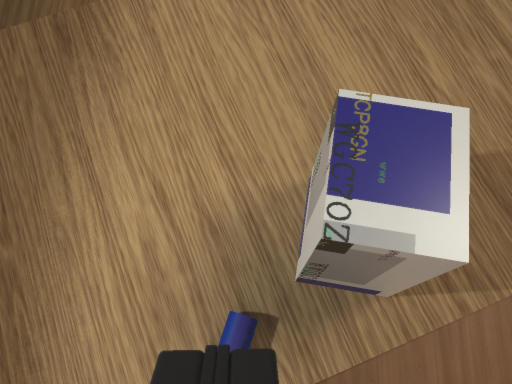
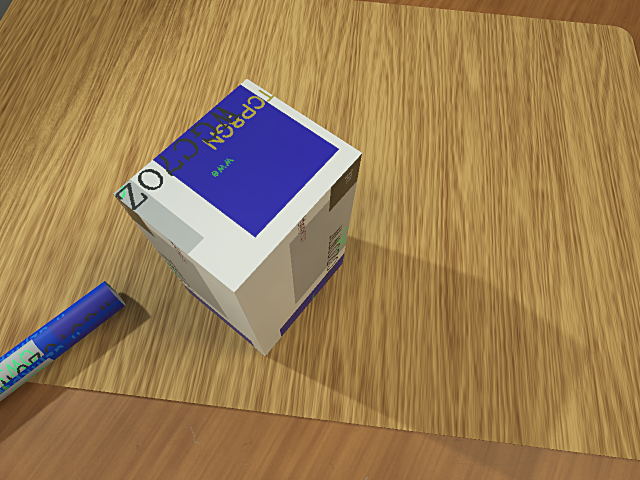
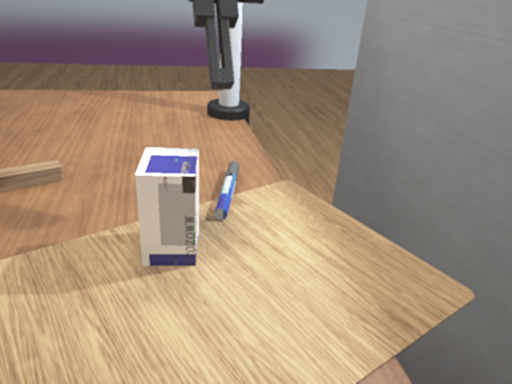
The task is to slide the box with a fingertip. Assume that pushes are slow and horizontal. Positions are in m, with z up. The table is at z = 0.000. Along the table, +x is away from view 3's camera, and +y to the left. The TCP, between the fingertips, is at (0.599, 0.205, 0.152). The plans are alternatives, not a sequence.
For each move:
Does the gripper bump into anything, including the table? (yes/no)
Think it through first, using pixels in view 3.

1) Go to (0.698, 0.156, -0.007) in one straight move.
Path of the gripper's tip: (222, 87) to (257, 181)
Height above the table: 0.152 m to -0.007 m
After 0.179 m, a finger hits the table at (253, 176).
Answer: yes

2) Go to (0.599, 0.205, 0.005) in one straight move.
Path of the gripper's tip: (222, 87) to (219, 205)
Height above the table: 0.152 m to 0.005 m
After 0.132 m, a finger hits the marker at (223, 195).
Answer: yes

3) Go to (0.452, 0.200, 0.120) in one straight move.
Path of the gripper's tip: (222, 87) to (214, 172)
Height above the table: 0.152 m to 0.120 m
Nothing is in the way.
Answer: no
